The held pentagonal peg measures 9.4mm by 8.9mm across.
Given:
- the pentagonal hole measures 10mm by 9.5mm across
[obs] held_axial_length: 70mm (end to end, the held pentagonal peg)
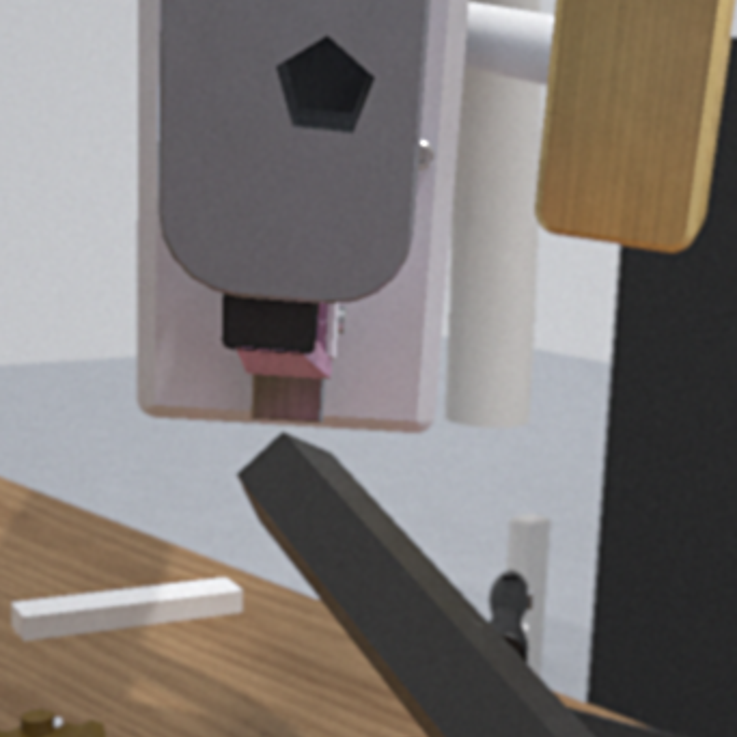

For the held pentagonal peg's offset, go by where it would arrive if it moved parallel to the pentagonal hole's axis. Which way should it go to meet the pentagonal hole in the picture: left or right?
Right
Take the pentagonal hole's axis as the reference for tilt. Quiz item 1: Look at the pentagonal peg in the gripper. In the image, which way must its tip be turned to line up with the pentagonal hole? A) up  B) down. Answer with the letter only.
B
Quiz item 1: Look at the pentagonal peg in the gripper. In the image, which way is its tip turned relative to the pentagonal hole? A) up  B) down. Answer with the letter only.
A
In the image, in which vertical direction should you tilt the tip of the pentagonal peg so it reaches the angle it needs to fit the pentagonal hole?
Down
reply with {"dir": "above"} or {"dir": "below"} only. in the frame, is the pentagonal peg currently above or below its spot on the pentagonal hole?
{"dir": "below"}
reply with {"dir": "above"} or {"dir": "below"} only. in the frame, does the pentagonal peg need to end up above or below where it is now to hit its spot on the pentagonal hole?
{"dir": "above"}
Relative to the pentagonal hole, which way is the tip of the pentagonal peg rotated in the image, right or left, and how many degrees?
Left, 23 degrees
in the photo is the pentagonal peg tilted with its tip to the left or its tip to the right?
left
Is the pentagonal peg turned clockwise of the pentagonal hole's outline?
No.
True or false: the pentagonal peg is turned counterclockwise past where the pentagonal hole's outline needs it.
True
